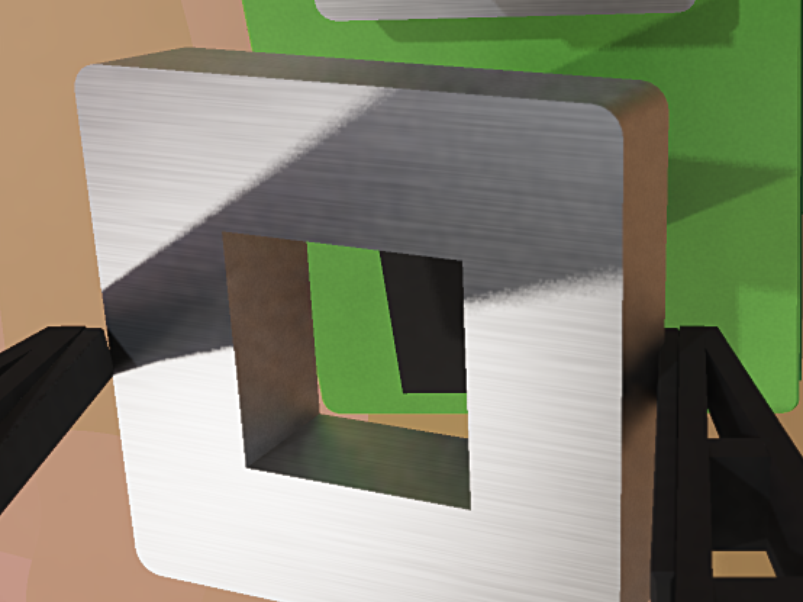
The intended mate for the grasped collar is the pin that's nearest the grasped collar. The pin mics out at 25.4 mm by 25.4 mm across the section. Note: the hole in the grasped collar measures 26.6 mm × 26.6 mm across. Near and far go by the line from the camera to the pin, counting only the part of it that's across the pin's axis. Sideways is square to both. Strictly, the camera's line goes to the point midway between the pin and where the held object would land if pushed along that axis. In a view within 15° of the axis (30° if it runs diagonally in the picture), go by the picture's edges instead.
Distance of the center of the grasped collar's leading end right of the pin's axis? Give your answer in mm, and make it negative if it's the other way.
-6.7
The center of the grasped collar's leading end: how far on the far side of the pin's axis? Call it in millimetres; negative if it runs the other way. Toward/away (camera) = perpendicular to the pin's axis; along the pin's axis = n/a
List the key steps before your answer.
Leading end at [415, 322], pin at [480, 314]
Gap along the axis ≈ 24.9 mm
Pushed straight on, it lands at [466, 229]
Its miss has a component of 70.6 px toward the camera
Scale that way ≈ 6.49 px/mm
Offset = 70.6 / 6.49 = 10.9 mm
Answer: -10.9
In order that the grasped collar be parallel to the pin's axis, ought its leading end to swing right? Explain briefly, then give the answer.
Leading end at [415, 322]
10 mm back along its center line: [367, 357]
If it were straight, that would be at [389, 370]
The difference has a component of 26.1 px left
At about 9.8 px/mm, that's 26.1 / 9.8 = 2.7 mm
Its rear end leans asin(2.7 / 10) = 16° that way, so its leading end points right
Answer: No
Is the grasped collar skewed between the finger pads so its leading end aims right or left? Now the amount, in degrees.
16° right
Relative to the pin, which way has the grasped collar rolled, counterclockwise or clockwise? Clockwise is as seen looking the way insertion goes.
Clockwise
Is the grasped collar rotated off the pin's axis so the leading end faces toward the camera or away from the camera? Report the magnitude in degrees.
1° away
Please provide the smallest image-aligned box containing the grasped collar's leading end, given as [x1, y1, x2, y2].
[168, 44, 670, 597]
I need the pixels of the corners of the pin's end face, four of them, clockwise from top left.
[375, 231], [565, 228], [580, 392], [402, 393]
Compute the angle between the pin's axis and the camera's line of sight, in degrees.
32
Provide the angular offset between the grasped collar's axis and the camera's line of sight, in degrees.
37
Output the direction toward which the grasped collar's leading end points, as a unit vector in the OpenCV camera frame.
[0.28, -0.27, 0.92]
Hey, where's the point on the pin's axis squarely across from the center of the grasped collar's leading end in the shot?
[434, 418]
